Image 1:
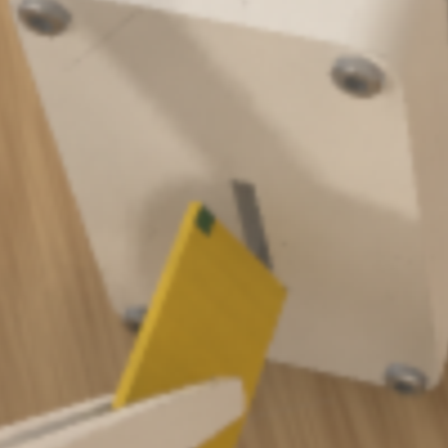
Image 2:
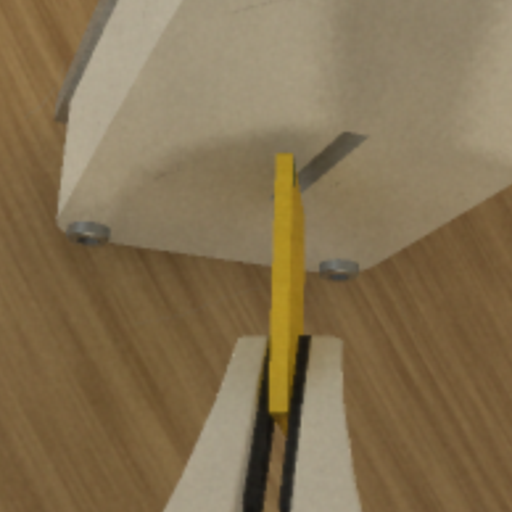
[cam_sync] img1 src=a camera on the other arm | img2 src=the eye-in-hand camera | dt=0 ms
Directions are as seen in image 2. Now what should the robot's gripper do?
Twist the held card 27° clockwise, as seen from its rear end. Move the held card 3.0 mm to the right and 2.6 mm nearer to the camera. Then guide it straight in.
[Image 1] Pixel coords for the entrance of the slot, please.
[252, 226]
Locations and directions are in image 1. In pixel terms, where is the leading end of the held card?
[240, 246]
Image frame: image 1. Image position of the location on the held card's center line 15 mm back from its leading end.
[206, 340]
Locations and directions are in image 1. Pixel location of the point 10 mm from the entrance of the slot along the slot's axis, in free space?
[230, 288]
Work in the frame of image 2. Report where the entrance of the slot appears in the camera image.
[315, 169]
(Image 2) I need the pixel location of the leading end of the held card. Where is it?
[291, 188]
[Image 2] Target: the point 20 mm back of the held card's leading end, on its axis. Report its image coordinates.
[288, 334]
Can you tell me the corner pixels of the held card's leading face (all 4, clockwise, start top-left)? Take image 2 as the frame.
[276, 152], [293, 152], [305, 218], [290, 218]
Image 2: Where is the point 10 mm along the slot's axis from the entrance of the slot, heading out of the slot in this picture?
[313, 241]
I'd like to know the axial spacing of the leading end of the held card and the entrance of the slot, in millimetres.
1.7
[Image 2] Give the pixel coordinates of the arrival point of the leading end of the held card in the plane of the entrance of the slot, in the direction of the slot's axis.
[292, 176]
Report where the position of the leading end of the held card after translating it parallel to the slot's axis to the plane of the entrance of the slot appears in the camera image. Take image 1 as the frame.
[244, 236]
